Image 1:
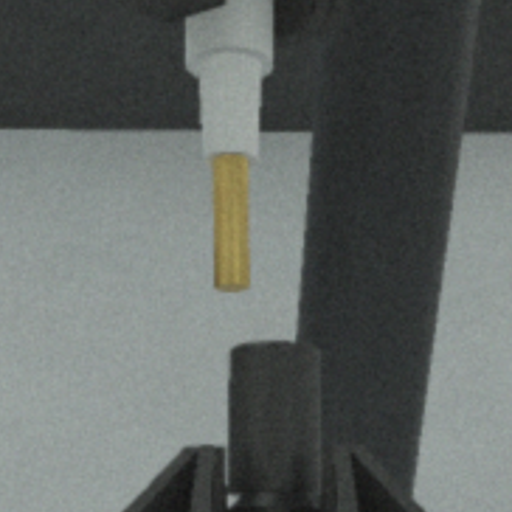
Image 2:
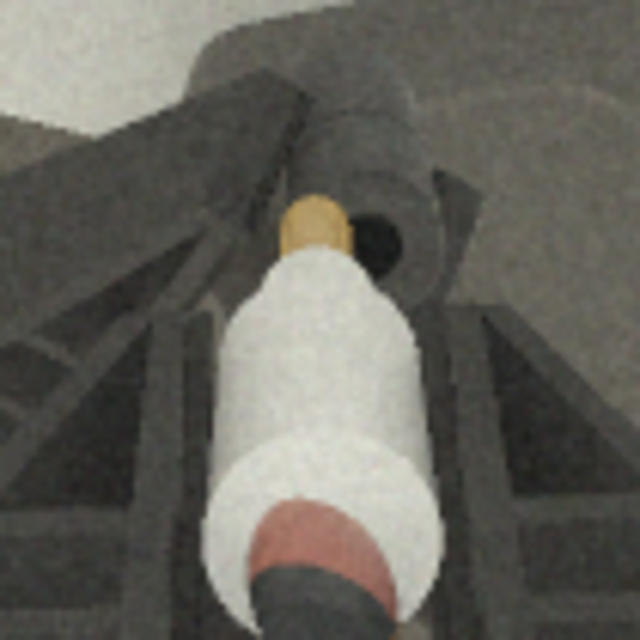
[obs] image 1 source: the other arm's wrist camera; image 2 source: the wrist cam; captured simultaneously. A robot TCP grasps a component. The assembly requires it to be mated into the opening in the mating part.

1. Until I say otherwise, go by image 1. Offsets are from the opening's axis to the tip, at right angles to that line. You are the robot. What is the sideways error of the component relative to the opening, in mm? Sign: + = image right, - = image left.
-4.4 mm

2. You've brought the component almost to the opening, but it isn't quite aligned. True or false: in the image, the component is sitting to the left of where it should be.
True

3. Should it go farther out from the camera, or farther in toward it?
Farther in toward the camera, 1.2 mm.

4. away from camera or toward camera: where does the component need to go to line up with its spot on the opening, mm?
toward camera, 1.2 mm
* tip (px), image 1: (231,288)
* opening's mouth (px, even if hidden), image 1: (274,348)
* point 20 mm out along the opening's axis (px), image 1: (274,164)
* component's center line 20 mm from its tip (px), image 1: (230,108)
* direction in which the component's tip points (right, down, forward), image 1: [0.01, 0.98, -0.18]
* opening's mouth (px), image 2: (368,249)
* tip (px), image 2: (315,228)
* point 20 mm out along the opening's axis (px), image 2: (382,357)
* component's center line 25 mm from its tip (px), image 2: (318,368)
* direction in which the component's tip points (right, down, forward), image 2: [-0.02, -0.26, 0.97]
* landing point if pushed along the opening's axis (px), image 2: (313,196)
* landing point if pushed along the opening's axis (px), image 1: (231,350)
